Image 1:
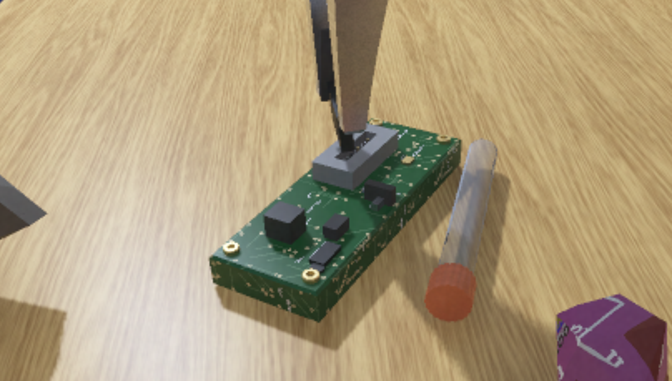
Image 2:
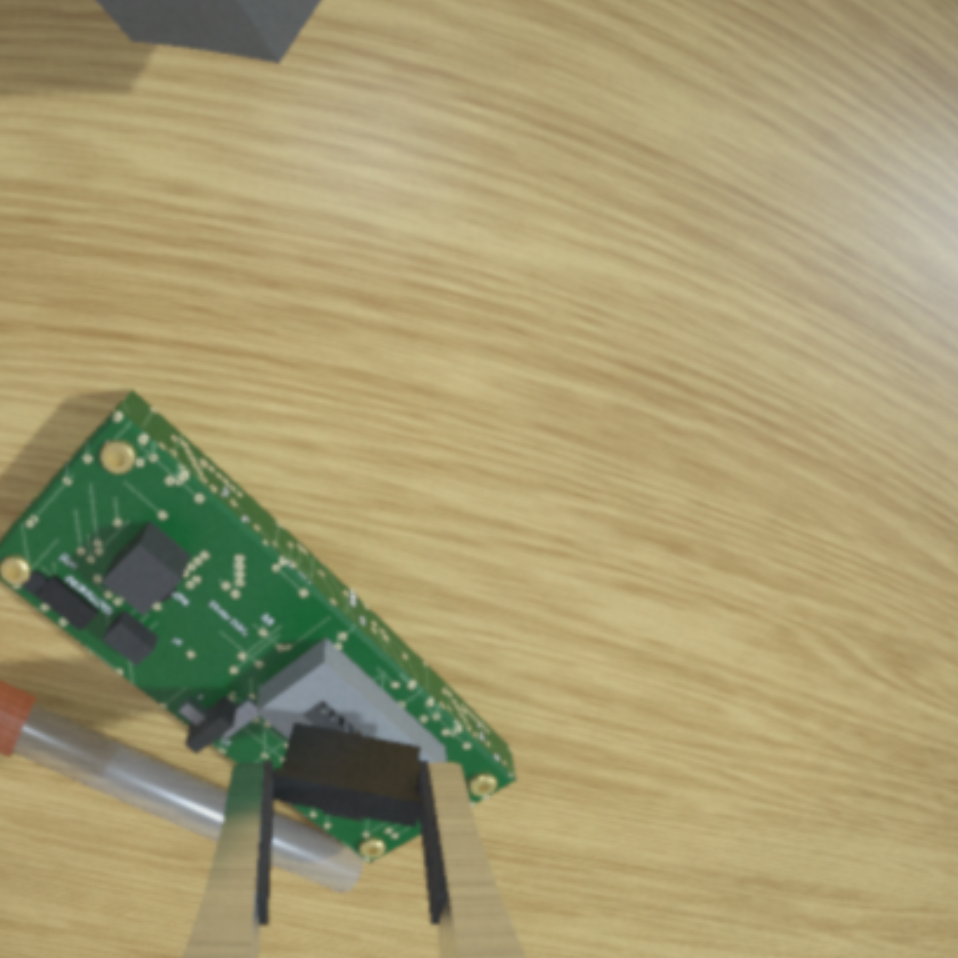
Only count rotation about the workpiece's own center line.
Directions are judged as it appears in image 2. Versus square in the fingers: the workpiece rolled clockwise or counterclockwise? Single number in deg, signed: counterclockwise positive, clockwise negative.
-8
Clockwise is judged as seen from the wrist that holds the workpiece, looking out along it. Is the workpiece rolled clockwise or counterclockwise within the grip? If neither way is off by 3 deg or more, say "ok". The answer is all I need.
clockwise
